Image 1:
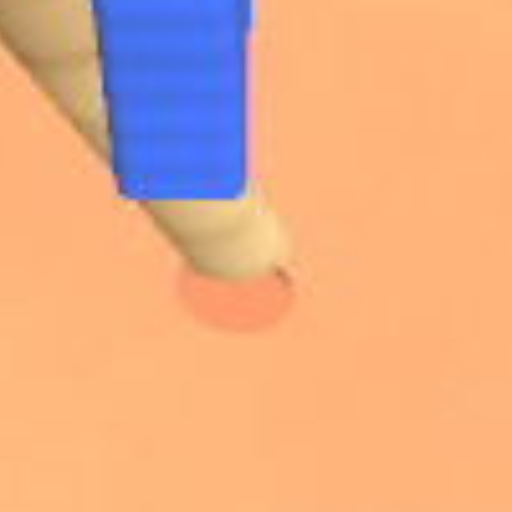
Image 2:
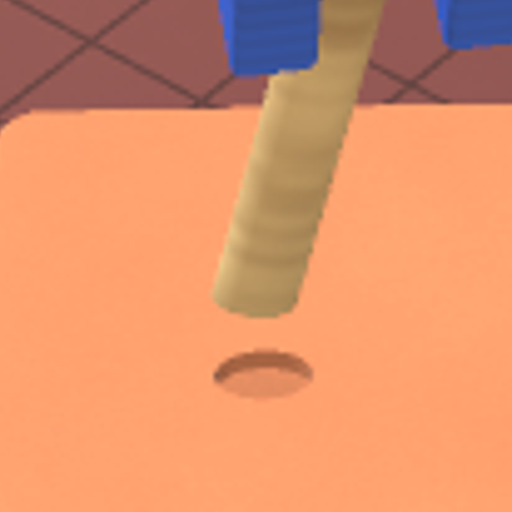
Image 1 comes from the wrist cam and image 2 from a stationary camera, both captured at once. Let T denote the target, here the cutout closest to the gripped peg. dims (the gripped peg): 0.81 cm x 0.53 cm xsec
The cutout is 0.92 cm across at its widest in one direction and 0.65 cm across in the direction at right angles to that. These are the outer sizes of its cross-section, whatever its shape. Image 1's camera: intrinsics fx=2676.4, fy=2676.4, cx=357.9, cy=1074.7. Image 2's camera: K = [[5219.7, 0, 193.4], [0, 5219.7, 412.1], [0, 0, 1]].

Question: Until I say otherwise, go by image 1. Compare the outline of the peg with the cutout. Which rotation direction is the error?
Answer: Counterclockwise
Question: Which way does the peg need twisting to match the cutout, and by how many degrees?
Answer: Clockwise, 10°
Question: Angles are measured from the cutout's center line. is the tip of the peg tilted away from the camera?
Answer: no
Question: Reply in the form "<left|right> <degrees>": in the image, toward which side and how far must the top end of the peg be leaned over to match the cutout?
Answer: right 13
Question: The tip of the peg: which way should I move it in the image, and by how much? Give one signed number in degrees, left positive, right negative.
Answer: 13°
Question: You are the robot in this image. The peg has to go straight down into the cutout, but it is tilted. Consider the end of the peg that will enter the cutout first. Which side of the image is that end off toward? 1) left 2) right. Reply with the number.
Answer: 2
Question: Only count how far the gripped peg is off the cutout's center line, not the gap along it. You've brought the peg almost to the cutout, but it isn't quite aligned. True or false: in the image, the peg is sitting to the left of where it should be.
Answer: False
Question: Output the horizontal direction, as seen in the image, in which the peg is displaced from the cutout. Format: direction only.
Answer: right
